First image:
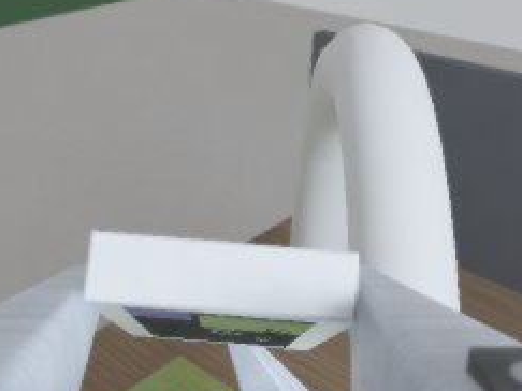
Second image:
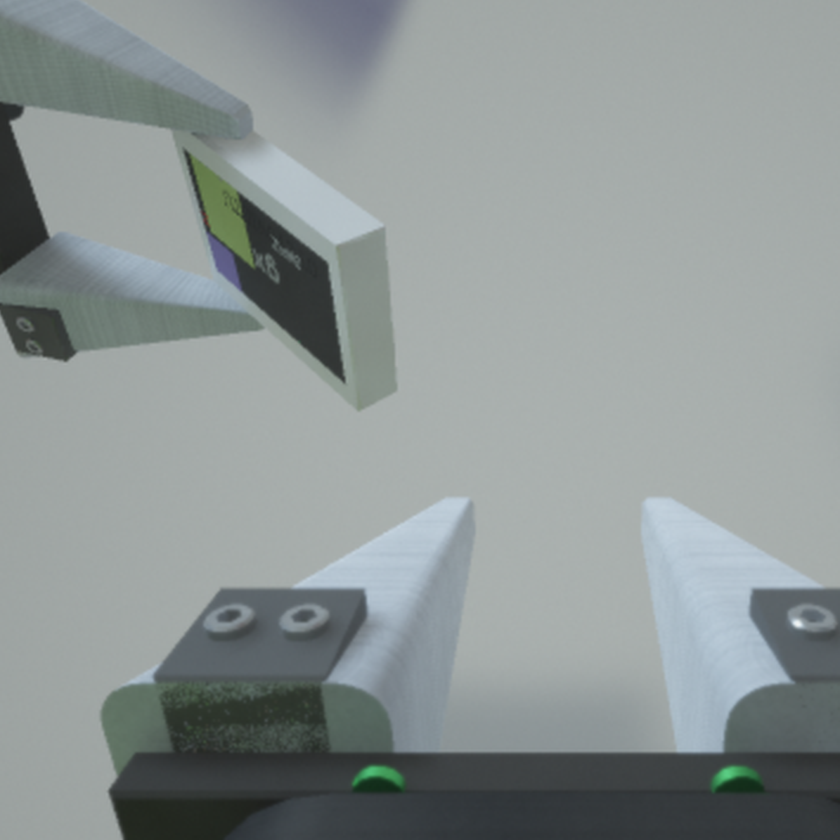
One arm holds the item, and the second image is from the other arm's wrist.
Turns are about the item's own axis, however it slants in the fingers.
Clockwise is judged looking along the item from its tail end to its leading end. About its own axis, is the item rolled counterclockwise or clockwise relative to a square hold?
Clockwise
